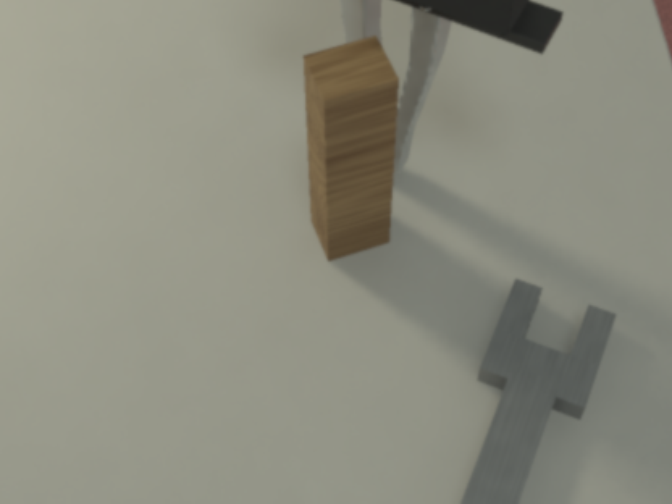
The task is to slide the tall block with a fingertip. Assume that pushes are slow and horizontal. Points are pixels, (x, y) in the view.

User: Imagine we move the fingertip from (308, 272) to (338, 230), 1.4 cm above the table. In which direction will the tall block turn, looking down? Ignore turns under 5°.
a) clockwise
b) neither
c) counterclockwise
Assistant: b
